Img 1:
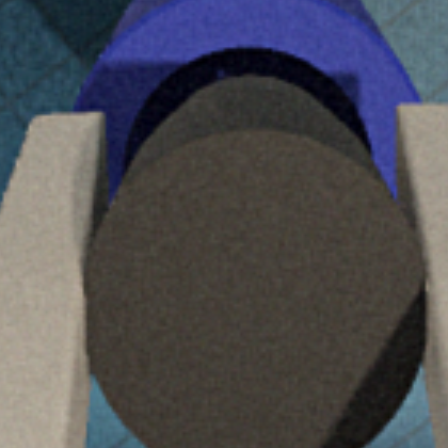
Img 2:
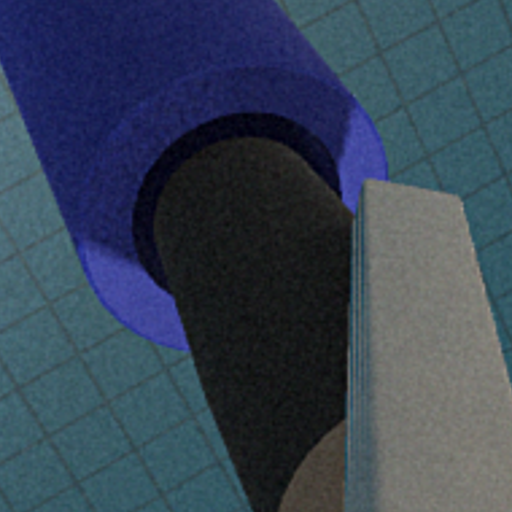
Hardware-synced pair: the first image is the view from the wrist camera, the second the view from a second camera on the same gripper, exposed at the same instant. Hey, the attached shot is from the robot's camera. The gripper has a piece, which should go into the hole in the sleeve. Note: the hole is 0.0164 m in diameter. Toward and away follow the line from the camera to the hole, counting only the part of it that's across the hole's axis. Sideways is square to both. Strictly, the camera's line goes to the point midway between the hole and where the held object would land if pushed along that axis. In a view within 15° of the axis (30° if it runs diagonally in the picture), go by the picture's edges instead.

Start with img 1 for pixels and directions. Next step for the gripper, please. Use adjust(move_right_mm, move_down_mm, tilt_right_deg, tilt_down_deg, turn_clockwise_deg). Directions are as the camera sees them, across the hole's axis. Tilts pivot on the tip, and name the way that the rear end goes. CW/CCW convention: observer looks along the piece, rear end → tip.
adjust(-0.2, -0.1, 0, 0, 0)
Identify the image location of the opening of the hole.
x=248, y=174
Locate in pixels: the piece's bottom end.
x=251, y=176
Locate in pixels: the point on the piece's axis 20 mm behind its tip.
x=253, y=236
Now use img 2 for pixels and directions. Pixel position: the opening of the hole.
x=238, y=212
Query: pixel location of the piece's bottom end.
x=237, y=215
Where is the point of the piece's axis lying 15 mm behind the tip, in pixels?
x=296, y=316
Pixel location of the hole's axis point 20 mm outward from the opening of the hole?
x=321, y=350
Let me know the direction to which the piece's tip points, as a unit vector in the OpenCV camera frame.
[-0.33, -0.30, 0.89]
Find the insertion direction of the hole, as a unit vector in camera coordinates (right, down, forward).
[-0.33, -0.30, 0.89]
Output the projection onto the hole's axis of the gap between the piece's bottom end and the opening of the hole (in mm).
0.1 mm
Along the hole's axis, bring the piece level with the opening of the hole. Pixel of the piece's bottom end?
x=236, y=214
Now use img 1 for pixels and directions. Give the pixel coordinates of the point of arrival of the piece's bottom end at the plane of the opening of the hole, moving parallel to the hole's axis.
x=251, y=175
